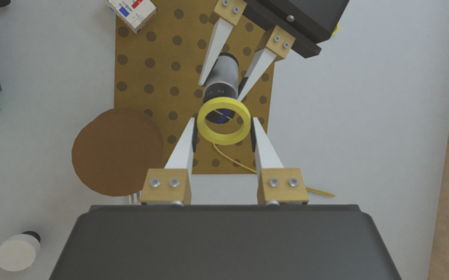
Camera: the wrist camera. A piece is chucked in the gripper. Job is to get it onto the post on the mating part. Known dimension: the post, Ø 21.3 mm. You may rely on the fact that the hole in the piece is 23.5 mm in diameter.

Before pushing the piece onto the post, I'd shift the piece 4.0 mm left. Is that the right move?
Yes. It's already straight, so go ahead.
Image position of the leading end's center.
(224, 119)
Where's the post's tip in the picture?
(218, 110)
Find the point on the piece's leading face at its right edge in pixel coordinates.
(250, 122)
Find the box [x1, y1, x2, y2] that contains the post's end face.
[201, 95, 235, 124]
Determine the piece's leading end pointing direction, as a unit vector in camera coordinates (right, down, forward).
[0.06, -0.65, 0.76]
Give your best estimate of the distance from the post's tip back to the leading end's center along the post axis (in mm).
8.6 mm
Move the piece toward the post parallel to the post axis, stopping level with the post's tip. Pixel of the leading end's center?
(224, 111)
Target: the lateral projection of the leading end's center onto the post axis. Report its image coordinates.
(217, 118)
